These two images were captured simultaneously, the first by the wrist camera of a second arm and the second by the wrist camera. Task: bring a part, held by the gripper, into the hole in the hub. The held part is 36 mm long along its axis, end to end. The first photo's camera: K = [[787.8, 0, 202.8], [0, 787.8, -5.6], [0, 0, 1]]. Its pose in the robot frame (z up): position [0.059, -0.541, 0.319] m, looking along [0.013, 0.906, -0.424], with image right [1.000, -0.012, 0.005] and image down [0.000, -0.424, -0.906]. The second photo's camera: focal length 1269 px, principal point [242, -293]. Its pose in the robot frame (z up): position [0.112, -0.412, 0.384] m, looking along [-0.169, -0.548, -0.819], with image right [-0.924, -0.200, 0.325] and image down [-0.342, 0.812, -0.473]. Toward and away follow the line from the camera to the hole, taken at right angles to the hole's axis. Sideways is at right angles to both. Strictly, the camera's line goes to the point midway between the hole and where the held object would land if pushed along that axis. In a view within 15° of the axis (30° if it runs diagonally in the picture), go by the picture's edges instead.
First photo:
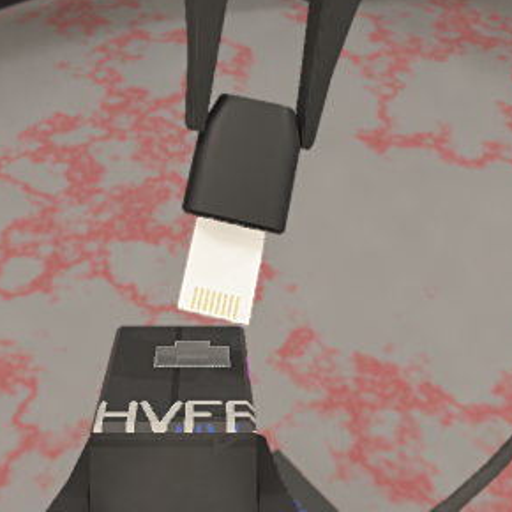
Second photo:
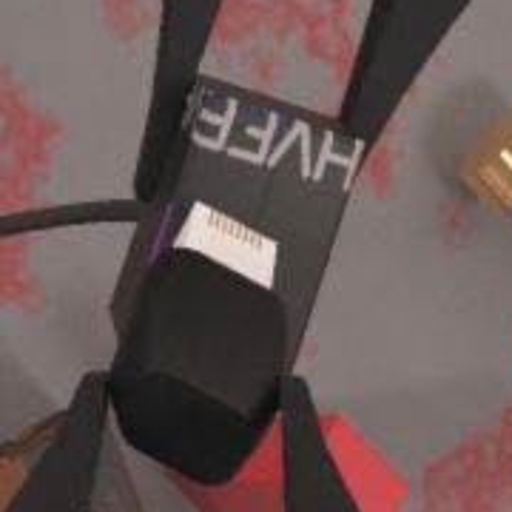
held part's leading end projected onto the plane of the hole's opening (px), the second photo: [211, 219]
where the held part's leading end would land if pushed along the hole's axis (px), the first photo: [213, 373]

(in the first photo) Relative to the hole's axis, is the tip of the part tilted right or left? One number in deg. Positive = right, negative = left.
-12.6
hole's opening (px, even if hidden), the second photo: [221, 271]
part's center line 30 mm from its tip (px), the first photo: [250, 137]

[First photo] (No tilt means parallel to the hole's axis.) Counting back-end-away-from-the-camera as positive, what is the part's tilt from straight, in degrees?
17.2 degrees

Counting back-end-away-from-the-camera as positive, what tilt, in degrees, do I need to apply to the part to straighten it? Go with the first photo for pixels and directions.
-17.2 degrees
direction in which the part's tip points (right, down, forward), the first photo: [-0.22, 0.93, -0.29]
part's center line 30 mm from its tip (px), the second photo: [193, 391]
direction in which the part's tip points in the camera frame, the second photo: [0.10, -0.11, 0.99]
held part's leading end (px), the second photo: [225, 242]
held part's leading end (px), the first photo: [213, 315]

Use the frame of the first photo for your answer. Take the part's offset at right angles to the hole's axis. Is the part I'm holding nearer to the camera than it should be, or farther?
It's nearer than it should be.

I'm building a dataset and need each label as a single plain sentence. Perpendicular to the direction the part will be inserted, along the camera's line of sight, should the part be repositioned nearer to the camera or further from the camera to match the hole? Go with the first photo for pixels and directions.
It should be repositioned further from the camera.
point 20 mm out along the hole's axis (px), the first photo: [192, 240]
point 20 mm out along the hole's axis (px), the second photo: [253, 328]
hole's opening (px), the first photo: [192, 356]

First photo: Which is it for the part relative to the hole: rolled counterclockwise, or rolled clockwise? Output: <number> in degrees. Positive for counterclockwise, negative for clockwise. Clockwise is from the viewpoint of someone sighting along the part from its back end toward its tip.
-6.5

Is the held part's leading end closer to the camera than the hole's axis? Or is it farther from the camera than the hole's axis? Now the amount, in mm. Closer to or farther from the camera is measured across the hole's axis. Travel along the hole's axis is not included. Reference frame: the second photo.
closer, 6.6 mm

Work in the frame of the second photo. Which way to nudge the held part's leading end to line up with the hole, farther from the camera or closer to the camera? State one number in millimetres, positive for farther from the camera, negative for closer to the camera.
6.6
